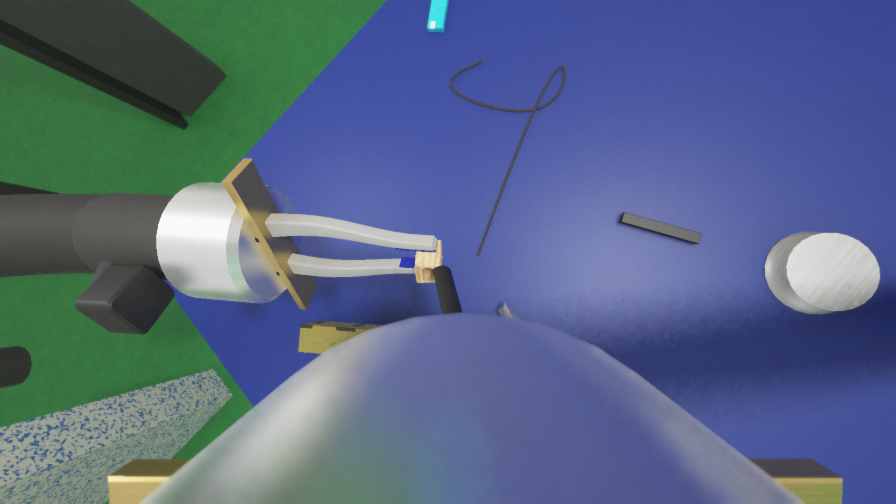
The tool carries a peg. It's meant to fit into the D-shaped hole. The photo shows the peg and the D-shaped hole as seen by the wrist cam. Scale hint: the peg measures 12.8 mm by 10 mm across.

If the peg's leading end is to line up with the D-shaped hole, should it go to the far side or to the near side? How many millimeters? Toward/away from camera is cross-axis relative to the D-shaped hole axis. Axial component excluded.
6.9 mm to the far side
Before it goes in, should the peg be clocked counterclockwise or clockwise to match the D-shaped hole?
clockwise
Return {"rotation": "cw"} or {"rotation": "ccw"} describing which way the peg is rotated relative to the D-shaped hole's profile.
{"rotation": "ccw"}
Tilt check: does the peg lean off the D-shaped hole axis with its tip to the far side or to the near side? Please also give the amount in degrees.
11° to the far side
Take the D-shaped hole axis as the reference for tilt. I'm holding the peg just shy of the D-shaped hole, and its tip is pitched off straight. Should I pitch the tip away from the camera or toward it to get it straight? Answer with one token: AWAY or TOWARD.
TOWARD
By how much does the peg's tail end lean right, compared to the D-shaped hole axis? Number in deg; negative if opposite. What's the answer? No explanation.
10
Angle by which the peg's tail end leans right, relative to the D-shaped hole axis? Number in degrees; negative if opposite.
10
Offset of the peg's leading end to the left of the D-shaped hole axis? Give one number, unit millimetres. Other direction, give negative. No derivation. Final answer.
-7.7
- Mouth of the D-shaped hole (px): [428, 274]
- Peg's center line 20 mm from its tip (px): [446, 295]
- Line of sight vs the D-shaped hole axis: 51°
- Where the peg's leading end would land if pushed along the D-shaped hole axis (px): [441, 268]
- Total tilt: 14°
